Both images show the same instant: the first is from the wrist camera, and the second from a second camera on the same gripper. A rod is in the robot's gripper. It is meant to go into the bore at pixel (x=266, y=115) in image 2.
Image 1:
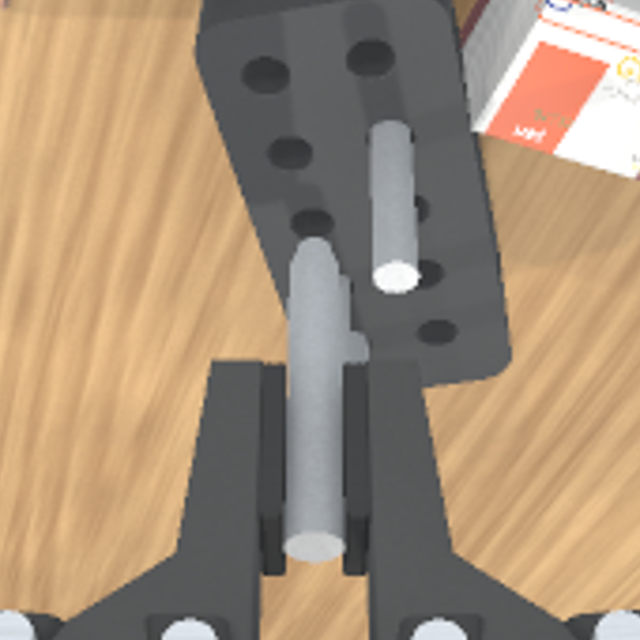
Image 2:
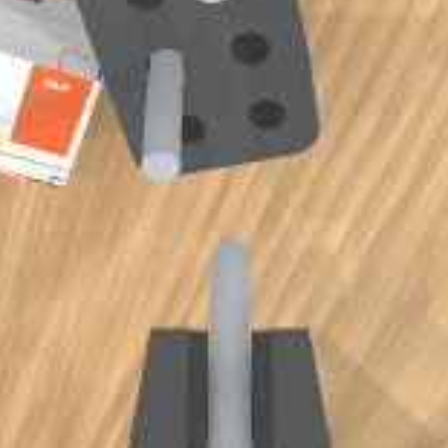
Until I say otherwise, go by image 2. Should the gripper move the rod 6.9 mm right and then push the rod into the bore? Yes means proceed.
Yes. It's already straight, so go ahead.
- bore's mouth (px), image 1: (266, 76)
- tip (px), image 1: (314, 248)
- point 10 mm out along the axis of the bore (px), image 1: (262, 126)
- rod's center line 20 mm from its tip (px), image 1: (314, 387)
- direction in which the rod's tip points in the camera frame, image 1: [0.00, -0.58, 0.82]
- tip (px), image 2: (229, 244)
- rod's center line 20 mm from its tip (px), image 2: (229, 351)
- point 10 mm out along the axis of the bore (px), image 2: (269, 152)
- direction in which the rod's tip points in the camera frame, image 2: [0.00, -0.58, 0.82]
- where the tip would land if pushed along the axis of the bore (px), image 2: (226, 115)
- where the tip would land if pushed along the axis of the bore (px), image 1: (318, 77)
